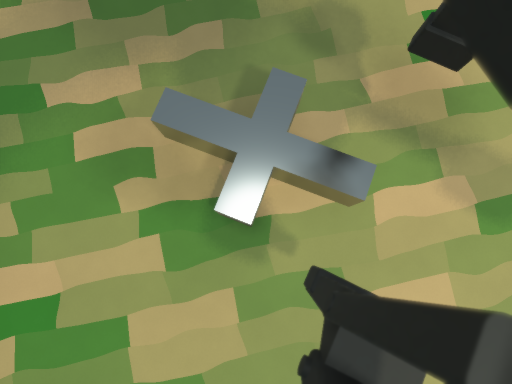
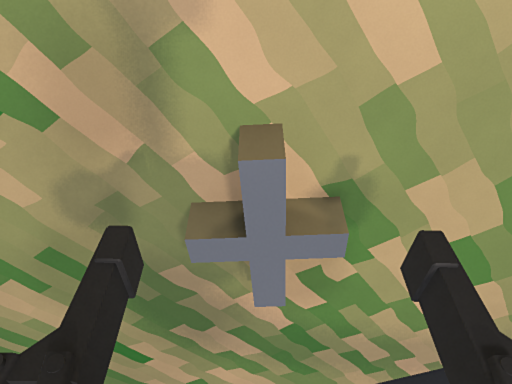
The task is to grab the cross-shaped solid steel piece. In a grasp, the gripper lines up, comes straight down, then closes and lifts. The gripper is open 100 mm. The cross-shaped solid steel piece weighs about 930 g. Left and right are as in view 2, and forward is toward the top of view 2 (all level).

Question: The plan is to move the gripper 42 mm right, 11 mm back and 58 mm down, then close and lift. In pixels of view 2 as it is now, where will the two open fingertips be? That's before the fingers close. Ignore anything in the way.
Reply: (254, 169) and (449, 173)

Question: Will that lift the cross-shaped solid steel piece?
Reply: No.

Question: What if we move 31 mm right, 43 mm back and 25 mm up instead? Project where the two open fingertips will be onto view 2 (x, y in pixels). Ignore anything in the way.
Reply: (226, 362) and (473, 364)

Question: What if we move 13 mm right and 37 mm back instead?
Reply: (187, 299) and (412, 302)

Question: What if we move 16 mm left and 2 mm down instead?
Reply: (96, 243) and (364, 246)

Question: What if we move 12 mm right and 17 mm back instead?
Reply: (177, 272) and (426, 275)
